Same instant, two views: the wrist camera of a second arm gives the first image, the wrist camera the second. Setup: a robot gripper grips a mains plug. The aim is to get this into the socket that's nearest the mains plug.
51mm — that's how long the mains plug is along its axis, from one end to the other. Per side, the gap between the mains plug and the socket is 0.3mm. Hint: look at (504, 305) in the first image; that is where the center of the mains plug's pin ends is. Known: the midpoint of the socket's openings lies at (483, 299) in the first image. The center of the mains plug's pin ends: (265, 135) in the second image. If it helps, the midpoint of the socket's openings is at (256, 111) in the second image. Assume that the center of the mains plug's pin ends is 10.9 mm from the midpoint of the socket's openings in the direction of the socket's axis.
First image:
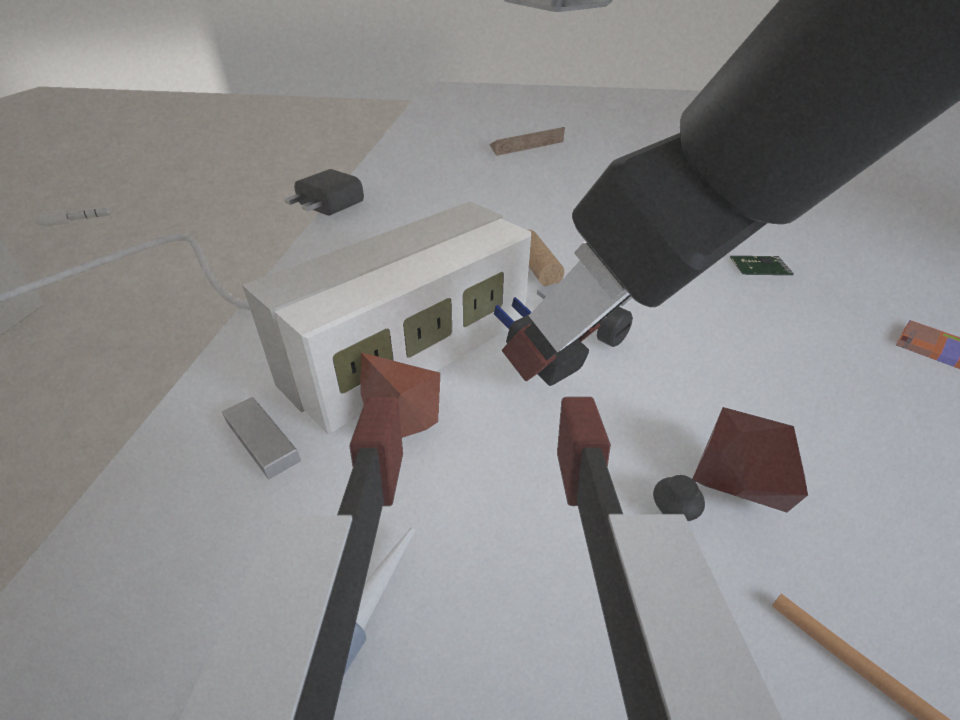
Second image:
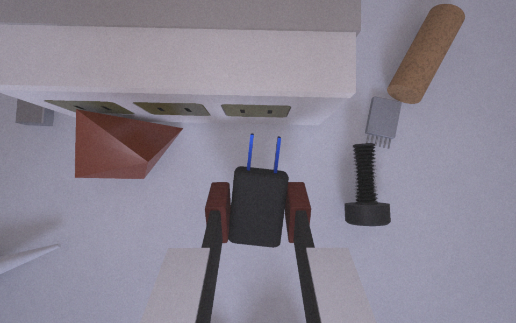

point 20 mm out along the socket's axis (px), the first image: (510, 315)
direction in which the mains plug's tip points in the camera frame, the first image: [-0.61, -0.66, 0.45]
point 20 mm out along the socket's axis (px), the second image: (255, 154)
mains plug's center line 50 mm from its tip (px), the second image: (254, 236)
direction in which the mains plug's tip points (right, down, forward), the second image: [0.11, -0.98, -0.16]
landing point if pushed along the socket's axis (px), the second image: (266, 111)
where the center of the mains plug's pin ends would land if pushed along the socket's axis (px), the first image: (489, 296)
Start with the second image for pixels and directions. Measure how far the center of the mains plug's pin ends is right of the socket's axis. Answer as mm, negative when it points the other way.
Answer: 5
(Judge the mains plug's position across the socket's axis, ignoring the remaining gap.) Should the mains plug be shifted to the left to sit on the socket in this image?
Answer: Yes
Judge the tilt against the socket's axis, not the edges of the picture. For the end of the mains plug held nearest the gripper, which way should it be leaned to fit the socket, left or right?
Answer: right
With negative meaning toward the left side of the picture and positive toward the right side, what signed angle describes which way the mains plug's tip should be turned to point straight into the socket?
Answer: -5°
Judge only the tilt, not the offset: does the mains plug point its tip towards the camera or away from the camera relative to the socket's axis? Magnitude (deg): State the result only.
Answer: towards, 12 deg
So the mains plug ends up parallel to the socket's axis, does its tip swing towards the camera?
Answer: no
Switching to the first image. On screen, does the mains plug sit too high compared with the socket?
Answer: Yes
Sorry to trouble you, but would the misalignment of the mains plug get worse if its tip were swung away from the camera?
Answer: No
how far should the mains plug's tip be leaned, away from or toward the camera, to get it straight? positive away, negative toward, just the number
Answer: +5°
